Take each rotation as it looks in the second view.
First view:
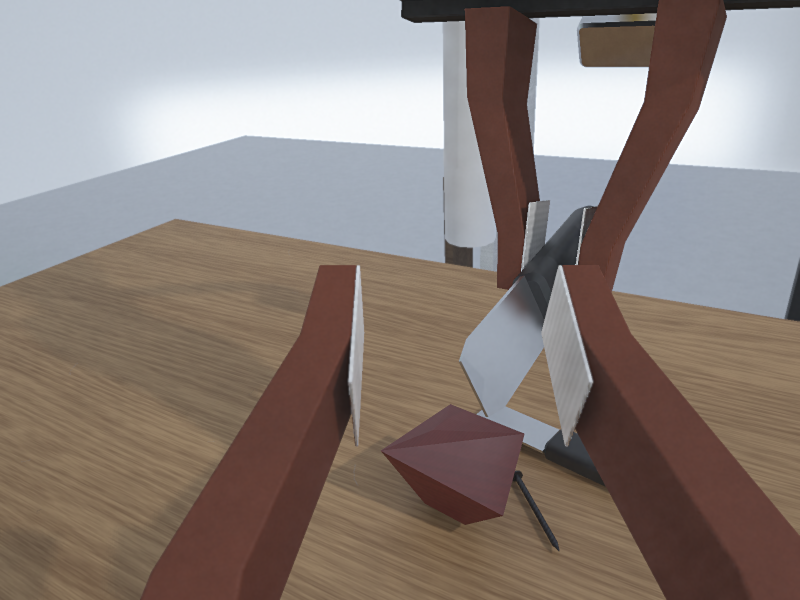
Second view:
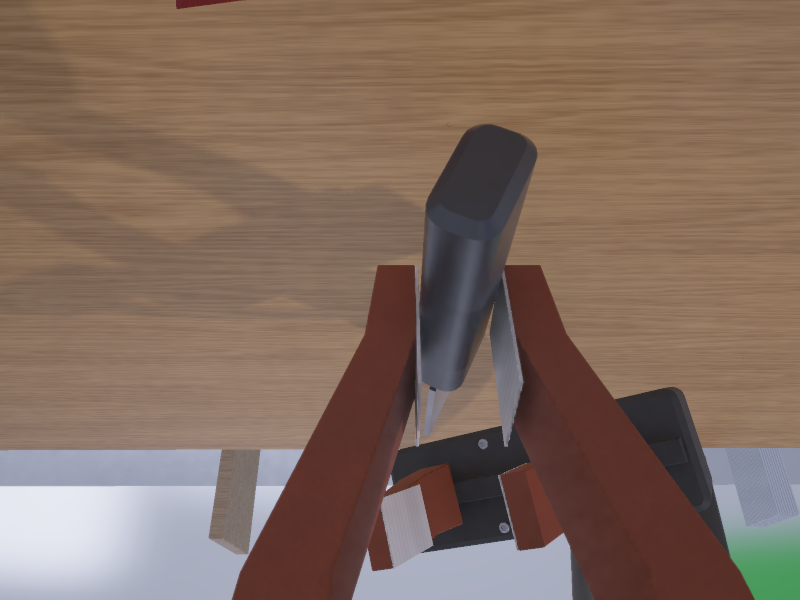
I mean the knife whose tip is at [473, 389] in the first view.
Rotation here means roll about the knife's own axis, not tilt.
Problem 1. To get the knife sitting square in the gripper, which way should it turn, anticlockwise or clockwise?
Anticlockwise
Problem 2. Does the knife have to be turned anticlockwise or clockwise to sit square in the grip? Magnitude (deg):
Anticlockwise, 25.4°
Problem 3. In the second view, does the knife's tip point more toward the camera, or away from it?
Away
